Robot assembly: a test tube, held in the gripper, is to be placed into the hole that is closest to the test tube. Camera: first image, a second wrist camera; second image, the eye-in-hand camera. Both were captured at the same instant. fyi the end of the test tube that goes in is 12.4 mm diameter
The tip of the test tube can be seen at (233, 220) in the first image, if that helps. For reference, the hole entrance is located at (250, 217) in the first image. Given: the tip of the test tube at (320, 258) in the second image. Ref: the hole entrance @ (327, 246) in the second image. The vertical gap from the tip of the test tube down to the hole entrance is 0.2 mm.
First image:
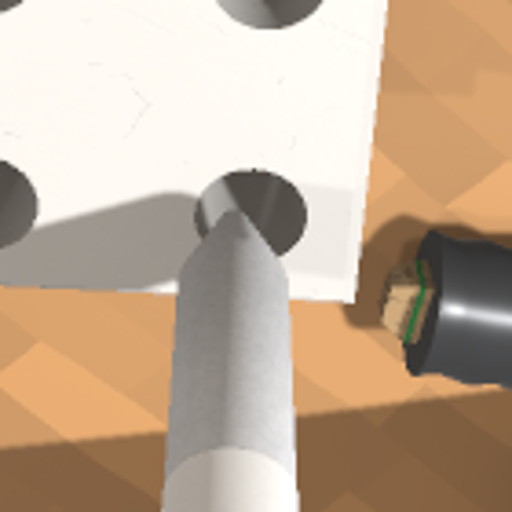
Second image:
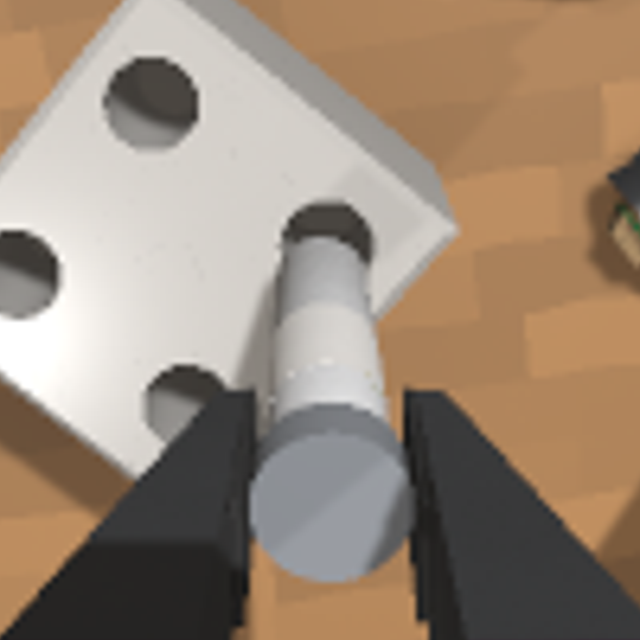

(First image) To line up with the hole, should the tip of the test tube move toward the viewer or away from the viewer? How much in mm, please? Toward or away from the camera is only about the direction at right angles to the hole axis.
Toward, 0.2 mm
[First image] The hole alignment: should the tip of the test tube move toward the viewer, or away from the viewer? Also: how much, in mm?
Toward, 0.2 mm
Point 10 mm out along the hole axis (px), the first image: (252, 272)
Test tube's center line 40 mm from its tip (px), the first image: (230, 502)
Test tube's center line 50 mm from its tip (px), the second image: (326, 386)
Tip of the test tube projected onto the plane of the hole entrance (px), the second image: (320, 258)
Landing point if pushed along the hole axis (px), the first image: (233, 218)
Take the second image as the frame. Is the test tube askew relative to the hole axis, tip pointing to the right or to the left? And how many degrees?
Left, 1°
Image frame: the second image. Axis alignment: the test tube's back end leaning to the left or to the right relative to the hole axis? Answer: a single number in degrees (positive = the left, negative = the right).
-1
